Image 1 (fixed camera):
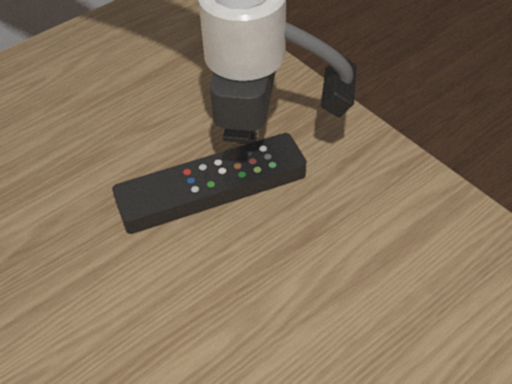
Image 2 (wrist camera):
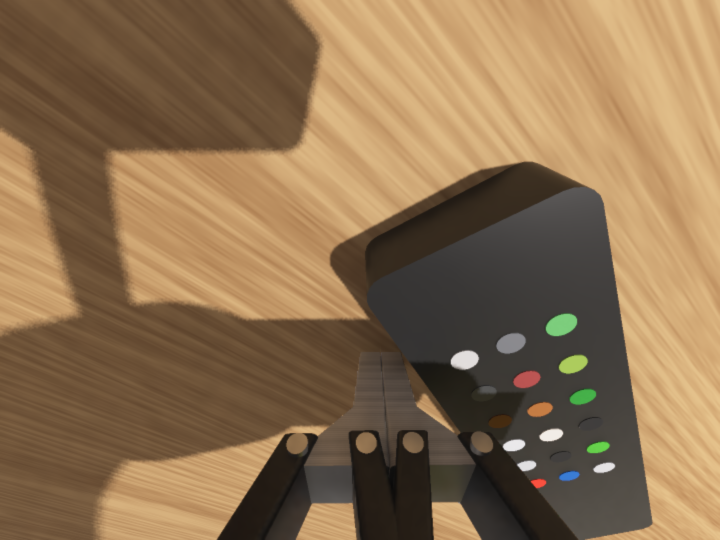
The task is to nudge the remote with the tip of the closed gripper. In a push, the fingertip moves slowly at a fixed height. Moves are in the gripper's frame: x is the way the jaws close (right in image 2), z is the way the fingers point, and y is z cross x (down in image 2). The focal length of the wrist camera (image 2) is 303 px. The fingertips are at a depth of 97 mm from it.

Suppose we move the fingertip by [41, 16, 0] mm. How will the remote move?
It slides, and turns clockwise by about 15° (seen from above).

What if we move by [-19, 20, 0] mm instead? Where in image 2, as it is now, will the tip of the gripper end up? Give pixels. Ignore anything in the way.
[324, 410]

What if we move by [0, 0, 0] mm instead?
[379, 372]

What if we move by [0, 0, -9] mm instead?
[381, 397]

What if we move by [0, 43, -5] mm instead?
[376, 456]
